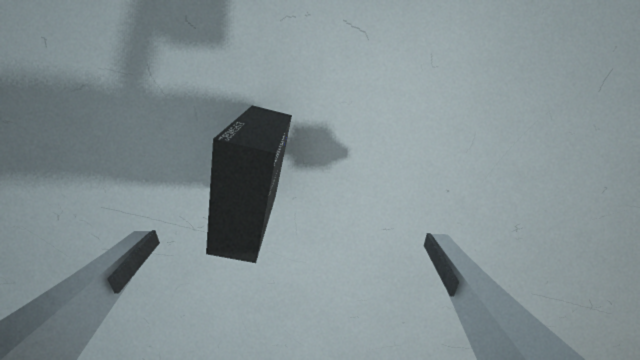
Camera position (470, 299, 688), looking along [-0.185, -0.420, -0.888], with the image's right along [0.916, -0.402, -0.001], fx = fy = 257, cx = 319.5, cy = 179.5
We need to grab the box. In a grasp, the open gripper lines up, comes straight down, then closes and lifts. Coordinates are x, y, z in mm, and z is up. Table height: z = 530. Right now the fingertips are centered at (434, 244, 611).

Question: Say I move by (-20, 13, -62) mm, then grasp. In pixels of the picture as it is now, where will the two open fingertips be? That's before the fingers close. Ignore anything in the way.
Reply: (175, 162) and (348, 164)

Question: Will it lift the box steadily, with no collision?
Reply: Yes.

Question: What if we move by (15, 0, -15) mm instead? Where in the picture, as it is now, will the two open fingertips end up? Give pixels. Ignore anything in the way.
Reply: (206, 202) and (447, 204)
